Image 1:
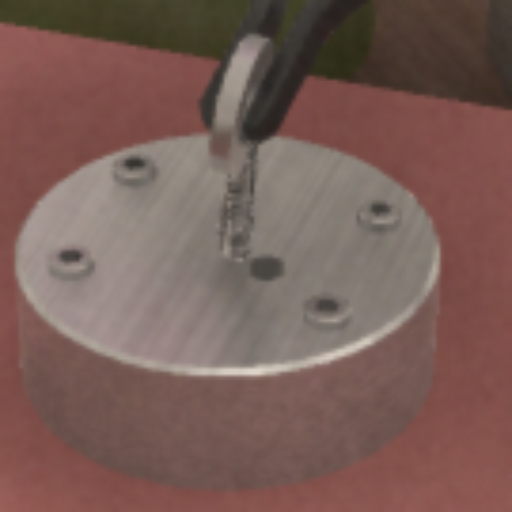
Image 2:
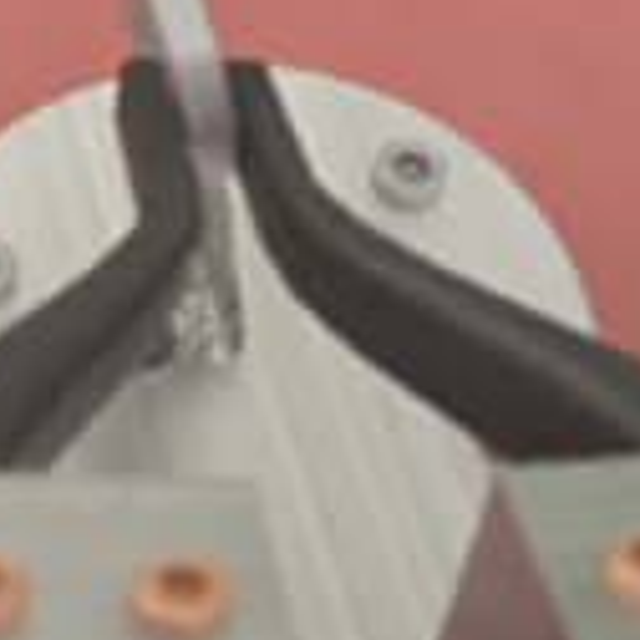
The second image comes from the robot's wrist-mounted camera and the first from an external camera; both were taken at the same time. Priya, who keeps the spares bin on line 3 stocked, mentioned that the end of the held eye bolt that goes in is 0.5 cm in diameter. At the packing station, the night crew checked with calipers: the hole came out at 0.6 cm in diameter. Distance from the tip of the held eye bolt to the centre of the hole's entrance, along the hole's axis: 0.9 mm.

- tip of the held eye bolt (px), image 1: [235, 247]
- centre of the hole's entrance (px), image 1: [266, 268]
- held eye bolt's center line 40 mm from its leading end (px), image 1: [243, 61]
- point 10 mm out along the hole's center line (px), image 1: [266, 209]
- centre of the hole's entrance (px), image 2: [142, 338]
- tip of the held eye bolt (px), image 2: [216, 343]
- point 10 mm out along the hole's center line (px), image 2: [154, 281]
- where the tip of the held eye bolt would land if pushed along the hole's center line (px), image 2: [215, 347]
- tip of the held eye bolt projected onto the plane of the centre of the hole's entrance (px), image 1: [235, 252]

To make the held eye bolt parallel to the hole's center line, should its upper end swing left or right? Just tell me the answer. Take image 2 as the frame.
right

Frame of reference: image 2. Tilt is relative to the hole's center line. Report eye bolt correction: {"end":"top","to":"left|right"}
{"end":"top","to":"right"}

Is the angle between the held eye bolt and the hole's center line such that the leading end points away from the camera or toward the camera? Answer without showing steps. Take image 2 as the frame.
toward
